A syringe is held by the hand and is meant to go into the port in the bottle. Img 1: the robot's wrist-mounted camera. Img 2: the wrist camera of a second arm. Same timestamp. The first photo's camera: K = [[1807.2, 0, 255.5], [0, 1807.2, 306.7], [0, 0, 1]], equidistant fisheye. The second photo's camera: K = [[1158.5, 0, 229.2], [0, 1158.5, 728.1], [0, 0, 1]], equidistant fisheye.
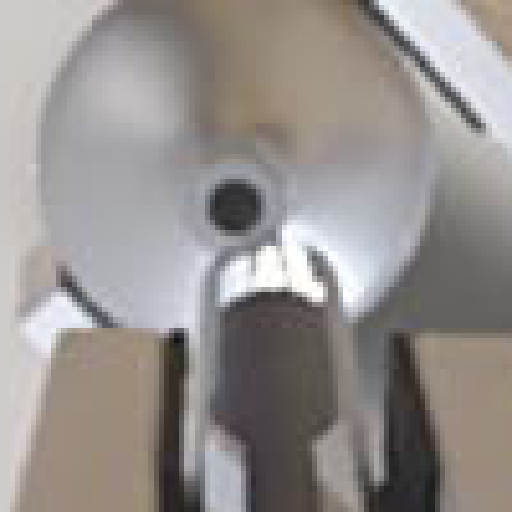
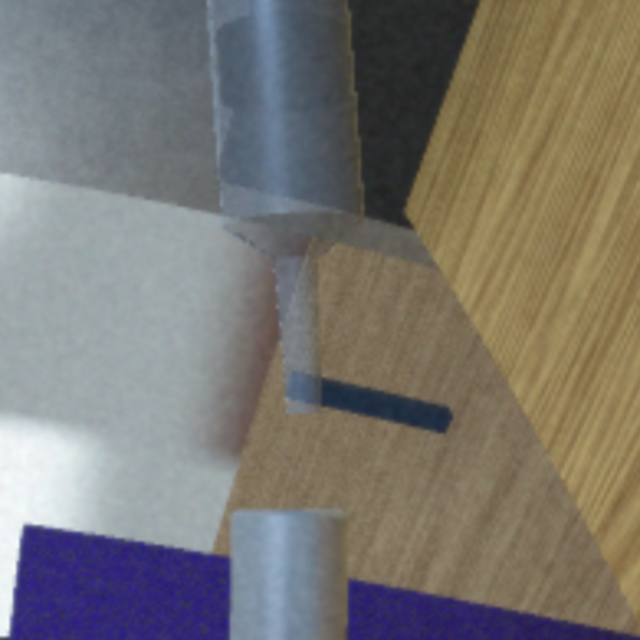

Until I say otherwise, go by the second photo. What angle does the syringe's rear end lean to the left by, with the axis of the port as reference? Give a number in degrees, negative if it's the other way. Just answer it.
4
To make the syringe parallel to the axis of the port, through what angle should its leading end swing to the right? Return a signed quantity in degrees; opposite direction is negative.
-4
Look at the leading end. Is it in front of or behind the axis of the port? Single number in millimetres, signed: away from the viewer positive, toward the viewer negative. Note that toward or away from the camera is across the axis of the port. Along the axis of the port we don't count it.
-2.9
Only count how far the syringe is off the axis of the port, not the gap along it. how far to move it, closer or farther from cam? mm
farther, 2.9 mm
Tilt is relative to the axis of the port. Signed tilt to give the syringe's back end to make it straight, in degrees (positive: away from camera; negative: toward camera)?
+4°
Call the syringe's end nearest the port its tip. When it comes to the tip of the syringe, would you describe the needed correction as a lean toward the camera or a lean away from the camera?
Toward
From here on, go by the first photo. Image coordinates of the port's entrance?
(235, 207)
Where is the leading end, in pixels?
(266, 241)
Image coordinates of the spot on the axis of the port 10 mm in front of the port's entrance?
(235, 229)
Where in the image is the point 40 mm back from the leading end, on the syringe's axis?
(278, 426)
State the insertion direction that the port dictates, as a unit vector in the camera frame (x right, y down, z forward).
[-0.01, -0.24, 0.97]
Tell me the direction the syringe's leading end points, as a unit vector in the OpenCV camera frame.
[-0.01, -0.34, 0.94]
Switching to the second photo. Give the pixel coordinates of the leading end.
(304, 413)
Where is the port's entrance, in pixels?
(290, 510)
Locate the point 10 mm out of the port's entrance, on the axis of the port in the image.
(291, 392)
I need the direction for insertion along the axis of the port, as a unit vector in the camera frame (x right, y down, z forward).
[-0.01, 0.98, 0.20]
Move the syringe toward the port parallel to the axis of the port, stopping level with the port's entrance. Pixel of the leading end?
(303, 510)
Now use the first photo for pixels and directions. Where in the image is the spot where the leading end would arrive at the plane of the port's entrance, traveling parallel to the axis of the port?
(265, 223)
